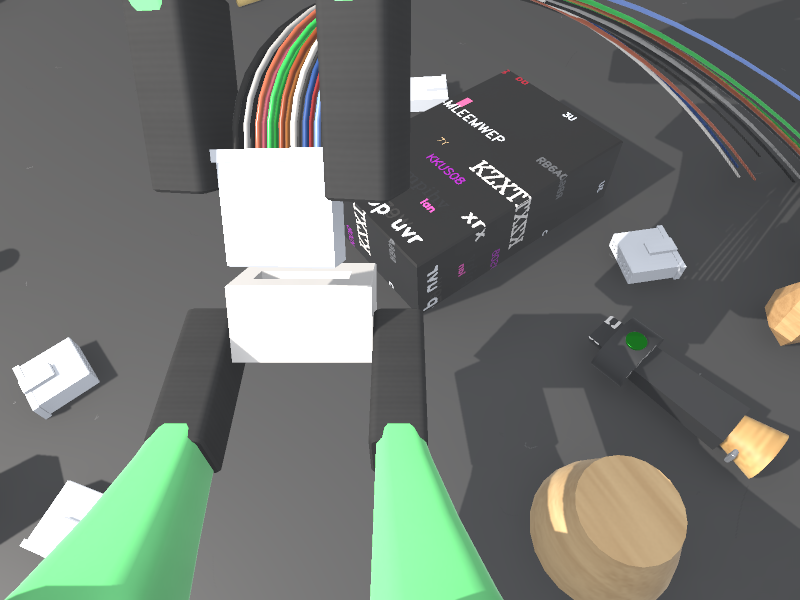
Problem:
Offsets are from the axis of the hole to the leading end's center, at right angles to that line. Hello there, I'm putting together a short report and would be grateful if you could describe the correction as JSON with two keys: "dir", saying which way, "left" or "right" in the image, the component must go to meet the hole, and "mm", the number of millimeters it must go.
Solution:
{"dir": "right", "mm": 3}
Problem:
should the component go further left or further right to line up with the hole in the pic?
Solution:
further right
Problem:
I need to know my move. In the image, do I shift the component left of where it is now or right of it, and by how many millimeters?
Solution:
Right of it, 3 mm
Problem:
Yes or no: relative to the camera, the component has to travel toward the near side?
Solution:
No
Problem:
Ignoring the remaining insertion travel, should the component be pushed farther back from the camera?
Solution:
Yes.
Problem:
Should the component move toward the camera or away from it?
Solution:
away
